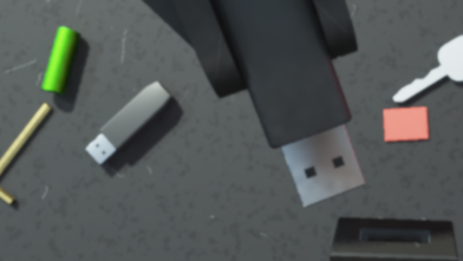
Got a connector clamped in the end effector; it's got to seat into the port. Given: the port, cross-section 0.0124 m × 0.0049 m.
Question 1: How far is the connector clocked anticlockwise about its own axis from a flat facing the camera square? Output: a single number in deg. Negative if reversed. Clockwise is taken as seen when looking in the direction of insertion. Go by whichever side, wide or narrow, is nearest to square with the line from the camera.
0
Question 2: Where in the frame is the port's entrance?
[394, 235]
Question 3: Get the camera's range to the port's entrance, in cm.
10.9 cm
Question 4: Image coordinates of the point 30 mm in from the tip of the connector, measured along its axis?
[276, 38]
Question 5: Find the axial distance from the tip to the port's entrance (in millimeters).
4.9 mm
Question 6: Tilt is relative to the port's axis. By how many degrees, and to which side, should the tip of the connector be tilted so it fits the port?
20° to the left
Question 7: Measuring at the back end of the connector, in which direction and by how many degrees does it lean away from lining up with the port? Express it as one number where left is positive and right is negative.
+20°
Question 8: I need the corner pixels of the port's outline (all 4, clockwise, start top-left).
[361, 228], [429, 230], [430, 243], [359, 241]
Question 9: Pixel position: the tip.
[334, 194]
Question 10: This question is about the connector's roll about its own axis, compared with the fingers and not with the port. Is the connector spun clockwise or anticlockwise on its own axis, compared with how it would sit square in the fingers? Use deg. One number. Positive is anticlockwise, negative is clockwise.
0
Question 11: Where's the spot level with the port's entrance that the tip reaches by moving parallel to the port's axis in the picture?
[334, 218]
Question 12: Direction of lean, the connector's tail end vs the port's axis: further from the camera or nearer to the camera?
further
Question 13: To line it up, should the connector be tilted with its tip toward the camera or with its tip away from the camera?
Tilt it 11° with its tip away from the camera.
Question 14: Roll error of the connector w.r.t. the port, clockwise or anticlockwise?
anticlockwise
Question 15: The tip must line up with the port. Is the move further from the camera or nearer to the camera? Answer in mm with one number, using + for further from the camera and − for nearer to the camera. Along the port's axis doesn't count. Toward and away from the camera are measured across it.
-6.7
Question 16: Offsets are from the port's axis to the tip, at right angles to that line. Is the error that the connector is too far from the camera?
Yes
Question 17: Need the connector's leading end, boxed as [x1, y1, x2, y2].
[303, 180, 366, 208]
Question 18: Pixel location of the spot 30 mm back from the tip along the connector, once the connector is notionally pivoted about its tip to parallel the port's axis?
[334, 31]
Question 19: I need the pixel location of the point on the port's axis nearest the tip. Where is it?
[395, 210]
